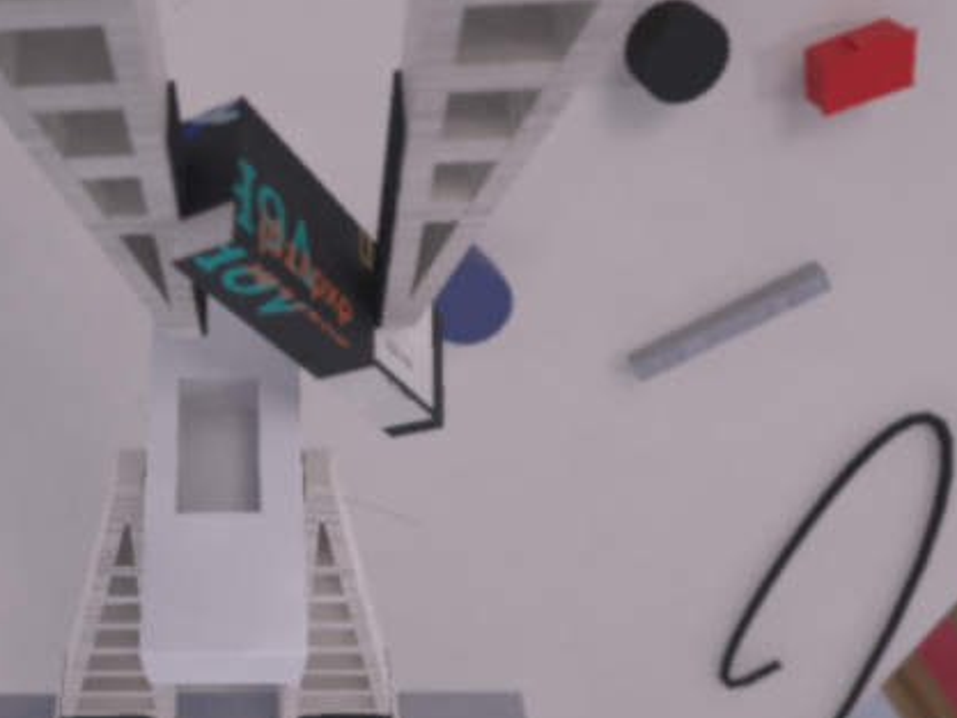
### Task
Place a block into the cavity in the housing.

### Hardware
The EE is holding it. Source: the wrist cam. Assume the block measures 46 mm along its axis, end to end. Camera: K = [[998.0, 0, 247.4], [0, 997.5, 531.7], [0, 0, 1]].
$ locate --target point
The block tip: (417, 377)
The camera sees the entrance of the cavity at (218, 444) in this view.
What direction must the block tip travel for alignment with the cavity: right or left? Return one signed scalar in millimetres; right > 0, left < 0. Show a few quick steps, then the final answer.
Leading end at (417, 377), cavity at (218, 444)
Gap along the axis ≈ 5.7 mm
Pushed straight in, it lands at (410, 398)
Its miss has a component of 181.2 px right
Scale that way ≈ 7.68 px/mm
Offset = 181.2 / 7.68 = 23.6 mm
So: -23.6
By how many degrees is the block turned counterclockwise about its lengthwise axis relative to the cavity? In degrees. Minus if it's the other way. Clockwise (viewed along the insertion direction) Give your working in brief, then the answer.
Across its leading end, its midline runs from (392, 383) to (443, 371)
Matched to the cavity, that would run from (392, 384) to (443, 369)
So it's rolled about 4° clockwise
So: -4
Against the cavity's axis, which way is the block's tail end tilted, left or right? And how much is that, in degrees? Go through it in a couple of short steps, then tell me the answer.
Leading end at (417, 377)
30 mm back along its center line: (296, 263)
If it were straight, that would be at (471, 225)
The difference has a component of 164.4 px left
At about 9.99 px/mm, that's 164.4 / 9.99 = 16.5 mm
Its tail end leans asin(16.5 / 30) = 33° that way, so its leading end points right
So: left, 33°
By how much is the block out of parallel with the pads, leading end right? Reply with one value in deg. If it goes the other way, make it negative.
30
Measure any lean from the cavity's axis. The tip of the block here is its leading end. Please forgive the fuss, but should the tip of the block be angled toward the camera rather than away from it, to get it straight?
Yes
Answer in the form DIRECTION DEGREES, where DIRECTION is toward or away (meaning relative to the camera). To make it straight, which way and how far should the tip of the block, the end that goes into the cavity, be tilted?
toward 9
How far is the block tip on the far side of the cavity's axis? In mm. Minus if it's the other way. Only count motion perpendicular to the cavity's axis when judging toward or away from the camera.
11.1
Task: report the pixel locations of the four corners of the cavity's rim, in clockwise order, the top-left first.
(178, 378), (259, 378), (261, 513), (175, 513)
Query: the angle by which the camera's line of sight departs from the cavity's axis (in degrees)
26°
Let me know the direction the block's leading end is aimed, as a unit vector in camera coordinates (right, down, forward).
[0.55, 0.27, 0.79]
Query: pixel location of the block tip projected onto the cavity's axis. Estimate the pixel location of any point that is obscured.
(218, 424)
